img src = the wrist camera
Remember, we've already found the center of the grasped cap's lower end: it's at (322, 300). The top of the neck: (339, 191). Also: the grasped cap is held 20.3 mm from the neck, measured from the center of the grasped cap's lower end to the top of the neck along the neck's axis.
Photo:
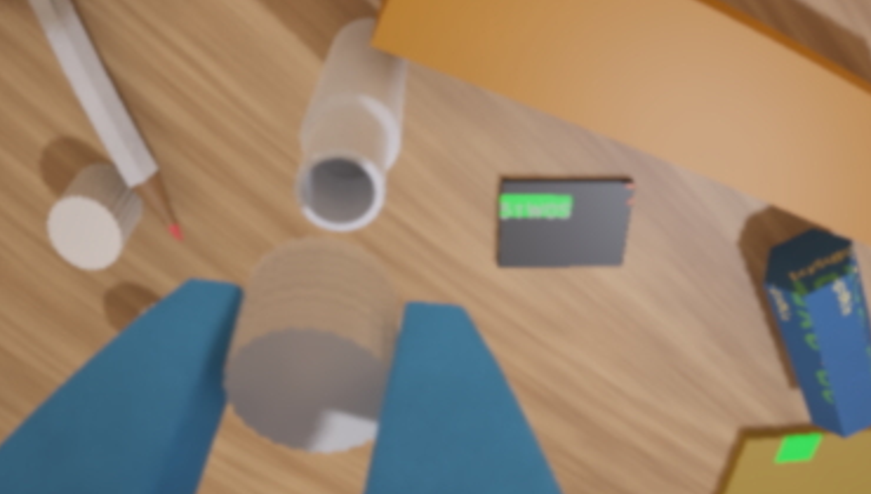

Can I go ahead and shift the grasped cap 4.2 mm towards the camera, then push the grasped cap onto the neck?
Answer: Not yet. Swing the grasped cap's tail end 2° towards the camera, pivoting on its leading end. Then make that move, and slide it straight on.
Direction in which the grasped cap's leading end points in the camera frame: [-0.20, -0.55, 0.81]
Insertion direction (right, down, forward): [-0.20, -0.51, 0.83]
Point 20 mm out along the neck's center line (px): (324, 270)
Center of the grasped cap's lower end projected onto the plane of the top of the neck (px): (336, 217)
